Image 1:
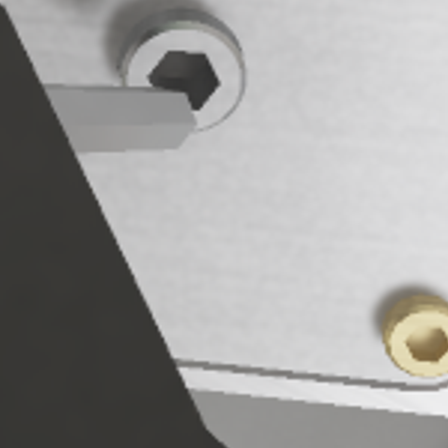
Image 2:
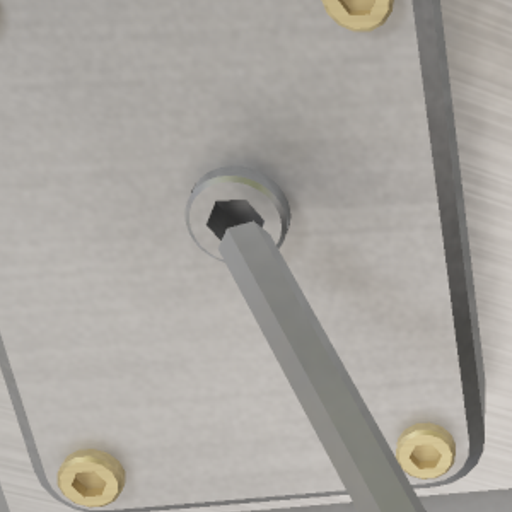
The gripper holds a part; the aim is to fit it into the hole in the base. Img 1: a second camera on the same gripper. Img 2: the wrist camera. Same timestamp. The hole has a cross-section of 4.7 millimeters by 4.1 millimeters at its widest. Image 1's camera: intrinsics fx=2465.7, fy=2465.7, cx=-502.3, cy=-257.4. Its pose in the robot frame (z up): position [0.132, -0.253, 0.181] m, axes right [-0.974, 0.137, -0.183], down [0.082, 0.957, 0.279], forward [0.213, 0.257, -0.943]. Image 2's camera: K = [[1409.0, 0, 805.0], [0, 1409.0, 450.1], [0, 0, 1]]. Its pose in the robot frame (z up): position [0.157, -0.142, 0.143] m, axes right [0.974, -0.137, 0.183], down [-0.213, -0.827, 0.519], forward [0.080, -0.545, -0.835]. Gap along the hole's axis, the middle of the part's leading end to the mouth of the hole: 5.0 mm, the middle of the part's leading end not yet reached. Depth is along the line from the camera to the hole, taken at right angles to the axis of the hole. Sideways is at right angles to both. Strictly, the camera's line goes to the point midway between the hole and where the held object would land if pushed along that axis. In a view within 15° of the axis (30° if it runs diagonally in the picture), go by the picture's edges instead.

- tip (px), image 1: [166, 118]
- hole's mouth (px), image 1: [183, 80]
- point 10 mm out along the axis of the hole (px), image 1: [196, 145]
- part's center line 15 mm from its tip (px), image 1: [88, 118]
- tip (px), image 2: [243, 239]
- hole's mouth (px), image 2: [235, 223]
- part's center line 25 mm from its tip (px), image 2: [363, 459]
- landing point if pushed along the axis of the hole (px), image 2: [252, 215]
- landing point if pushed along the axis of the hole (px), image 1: [161, 86]

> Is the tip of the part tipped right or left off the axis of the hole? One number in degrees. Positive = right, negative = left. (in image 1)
+16.9

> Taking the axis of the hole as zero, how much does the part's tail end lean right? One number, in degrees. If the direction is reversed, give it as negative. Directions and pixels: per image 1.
-16.9

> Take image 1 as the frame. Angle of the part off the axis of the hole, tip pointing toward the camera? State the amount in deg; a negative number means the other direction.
-27.3

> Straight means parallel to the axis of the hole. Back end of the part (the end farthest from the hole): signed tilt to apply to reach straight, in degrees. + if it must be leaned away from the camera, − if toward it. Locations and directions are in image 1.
27.3°

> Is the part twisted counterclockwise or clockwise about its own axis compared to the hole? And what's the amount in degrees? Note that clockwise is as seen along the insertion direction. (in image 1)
0.0 deg

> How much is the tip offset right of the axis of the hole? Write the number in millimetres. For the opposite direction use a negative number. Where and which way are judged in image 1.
-2

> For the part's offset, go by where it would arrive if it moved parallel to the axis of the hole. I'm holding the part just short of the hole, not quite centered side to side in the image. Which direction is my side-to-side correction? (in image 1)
Rightward.
